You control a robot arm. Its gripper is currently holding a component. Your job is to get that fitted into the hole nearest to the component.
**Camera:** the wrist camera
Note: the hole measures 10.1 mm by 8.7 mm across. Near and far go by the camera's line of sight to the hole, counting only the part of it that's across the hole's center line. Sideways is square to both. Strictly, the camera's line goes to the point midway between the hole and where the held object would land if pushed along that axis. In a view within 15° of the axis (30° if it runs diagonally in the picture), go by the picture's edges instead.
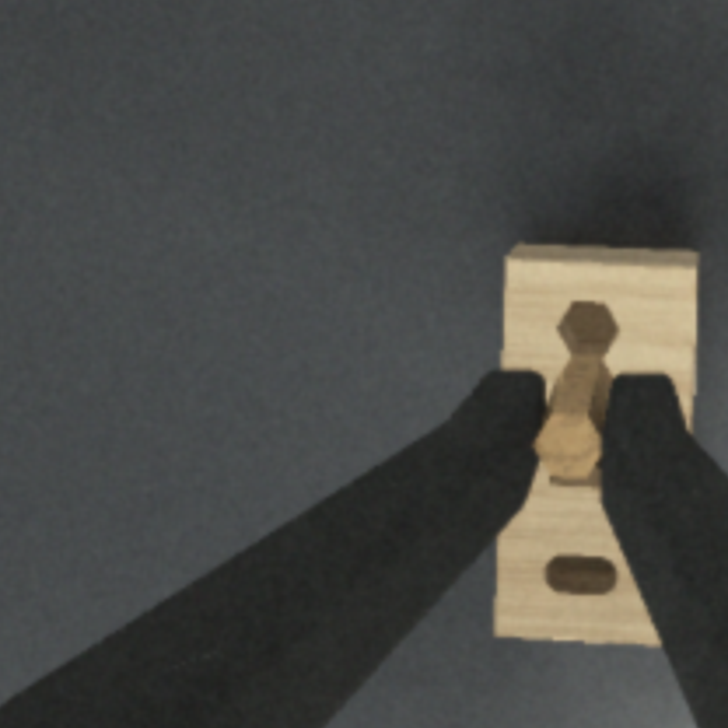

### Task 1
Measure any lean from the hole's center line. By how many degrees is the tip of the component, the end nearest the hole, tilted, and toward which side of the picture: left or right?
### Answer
2° to the left

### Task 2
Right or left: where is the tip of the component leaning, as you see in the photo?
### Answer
left

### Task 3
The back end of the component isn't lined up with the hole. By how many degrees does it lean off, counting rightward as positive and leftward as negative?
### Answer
+2°

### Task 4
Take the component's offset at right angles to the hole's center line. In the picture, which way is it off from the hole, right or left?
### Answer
right

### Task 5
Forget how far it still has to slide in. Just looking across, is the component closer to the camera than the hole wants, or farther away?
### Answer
farther away
